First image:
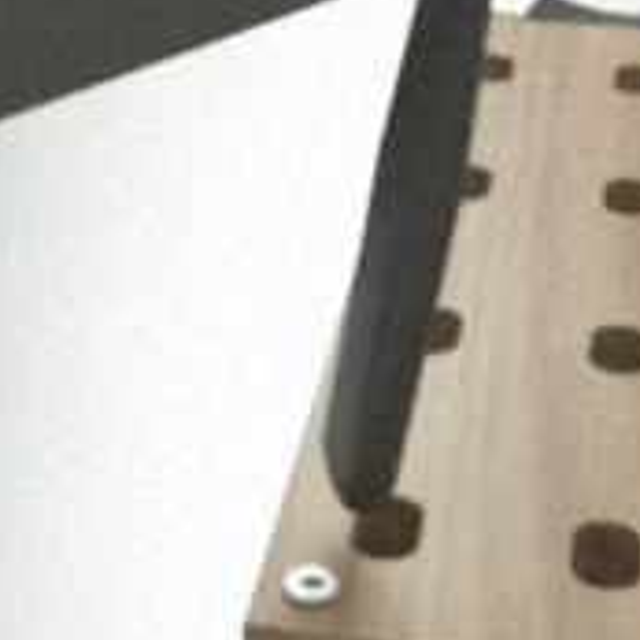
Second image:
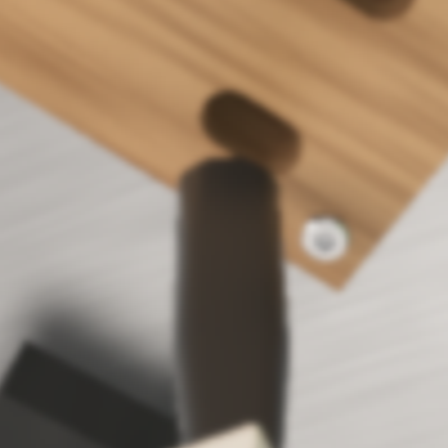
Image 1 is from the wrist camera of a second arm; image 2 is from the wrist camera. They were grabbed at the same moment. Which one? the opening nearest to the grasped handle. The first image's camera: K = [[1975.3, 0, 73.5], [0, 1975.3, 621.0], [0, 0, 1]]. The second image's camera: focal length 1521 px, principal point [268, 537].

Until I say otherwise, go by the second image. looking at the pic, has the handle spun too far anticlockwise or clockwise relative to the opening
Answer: anticlockwise

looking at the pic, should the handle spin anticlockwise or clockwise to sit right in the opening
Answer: clockwise

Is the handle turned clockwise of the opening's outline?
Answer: No.

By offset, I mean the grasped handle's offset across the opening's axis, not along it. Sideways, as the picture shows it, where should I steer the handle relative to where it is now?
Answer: Further right

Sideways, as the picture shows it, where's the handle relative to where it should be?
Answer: Too far left

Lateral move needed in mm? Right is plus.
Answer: 1.4 mm

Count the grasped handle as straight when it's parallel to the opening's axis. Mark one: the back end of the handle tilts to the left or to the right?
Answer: right

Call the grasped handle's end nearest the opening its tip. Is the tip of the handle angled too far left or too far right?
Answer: Too far left

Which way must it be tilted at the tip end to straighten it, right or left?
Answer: right

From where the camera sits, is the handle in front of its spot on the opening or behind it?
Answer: behind

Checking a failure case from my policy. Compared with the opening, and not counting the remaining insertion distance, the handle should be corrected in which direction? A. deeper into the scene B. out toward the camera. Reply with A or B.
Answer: B

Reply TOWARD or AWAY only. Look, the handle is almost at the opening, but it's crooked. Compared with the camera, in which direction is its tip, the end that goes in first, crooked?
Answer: AWAY

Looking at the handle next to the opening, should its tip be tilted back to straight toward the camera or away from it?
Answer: Its tip should be tilted back toward the camera.

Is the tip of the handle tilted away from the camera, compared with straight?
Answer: Yes
